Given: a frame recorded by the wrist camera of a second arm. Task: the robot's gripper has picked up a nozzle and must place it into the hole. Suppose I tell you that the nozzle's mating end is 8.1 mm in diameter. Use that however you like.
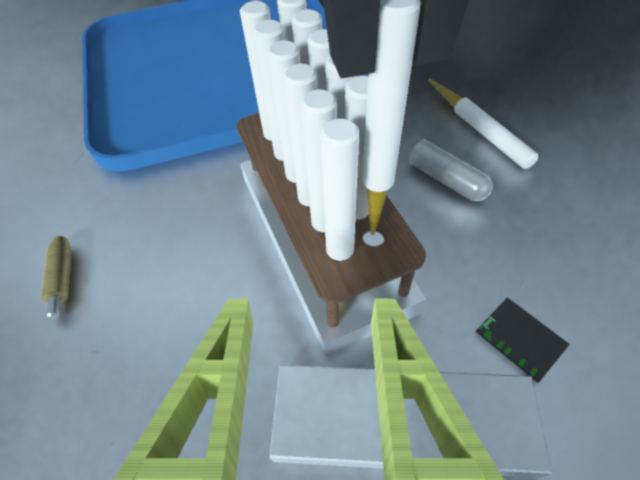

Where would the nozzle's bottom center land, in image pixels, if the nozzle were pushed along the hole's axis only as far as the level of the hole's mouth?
[372, 234]
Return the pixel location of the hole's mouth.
[373, 236]
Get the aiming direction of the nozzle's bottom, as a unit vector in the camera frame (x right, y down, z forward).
[0.04, 0.57, 0.82]
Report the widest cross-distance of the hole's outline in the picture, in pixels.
22 px
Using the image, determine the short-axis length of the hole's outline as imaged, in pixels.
18 px
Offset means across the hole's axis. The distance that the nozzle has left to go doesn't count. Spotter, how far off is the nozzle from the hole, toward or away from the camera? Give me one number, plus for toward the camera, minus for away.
-1.4 mm
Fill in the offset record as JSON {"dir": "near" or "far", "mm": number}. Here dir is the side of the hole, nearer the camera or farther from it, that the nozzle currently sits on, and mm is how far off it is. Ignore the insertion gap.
{"dir": "far", "mm": 1.4}
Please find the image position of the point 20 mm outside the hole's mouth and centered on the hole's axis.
[377, 205]
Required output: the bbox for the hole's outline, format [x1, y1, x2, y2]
[362, 228, 384, 246]
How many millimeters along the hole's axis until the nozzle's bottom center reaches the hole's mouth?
0.1 mm
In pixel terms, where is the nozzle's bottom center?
[372, 233]
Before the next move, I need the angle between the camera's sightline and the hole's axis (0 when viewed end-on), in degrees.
35°
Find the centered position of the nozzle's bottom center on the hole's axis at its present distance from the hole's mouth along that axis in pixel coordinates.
[373, 236]
